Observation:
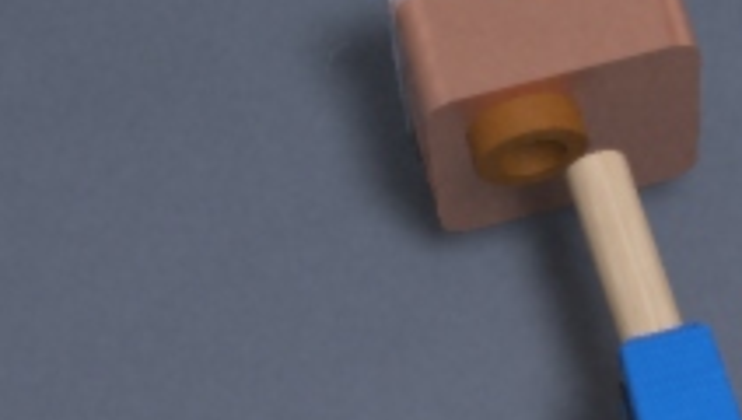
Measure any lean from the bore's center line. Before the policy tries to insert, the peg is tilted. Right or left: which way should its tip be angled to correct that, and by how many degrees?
Right, 2 degrees

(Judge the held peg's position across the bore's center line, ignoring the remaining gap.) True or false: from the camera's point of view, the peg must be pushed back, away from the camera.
False

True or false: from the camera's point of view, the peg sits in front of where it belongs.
False

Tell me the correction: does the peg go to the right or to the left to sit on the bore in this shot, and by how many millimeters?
To the left, 11 millimeters
